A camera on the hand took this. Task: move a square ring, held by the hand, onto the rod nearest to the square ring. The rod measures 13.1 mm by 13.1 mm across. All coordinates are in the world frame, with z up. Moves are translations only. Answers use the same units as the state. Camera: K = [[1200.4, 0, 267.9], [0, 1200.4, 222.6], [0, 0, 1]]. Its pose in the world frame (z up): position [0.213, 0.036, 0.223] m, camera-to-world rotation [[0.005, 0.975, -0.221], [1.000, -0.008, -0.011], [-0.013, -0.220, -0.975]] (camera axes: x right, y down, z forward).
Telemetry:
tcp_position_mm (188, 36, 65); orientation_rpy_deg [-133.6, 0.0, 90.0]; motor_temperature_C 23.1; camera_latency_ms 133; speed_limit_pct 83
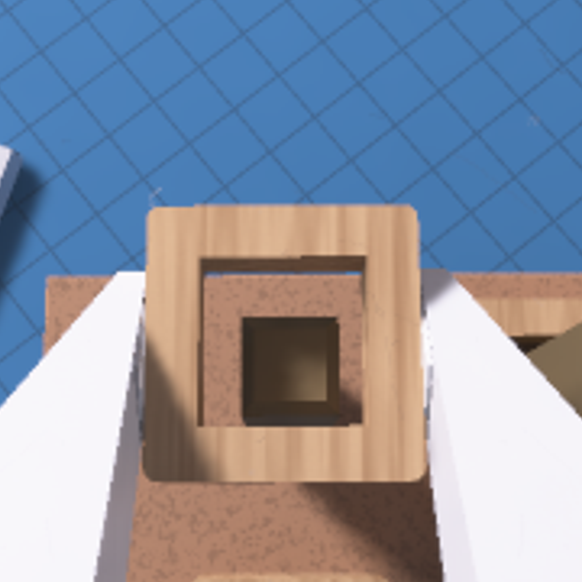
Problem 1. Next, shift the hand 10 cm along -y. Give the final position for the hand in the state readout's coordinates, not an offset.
(188, -64, 65)
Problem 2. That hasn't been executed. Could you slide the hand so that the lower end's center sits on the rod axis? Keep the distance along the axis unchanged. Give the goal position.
(190, 37, 65)
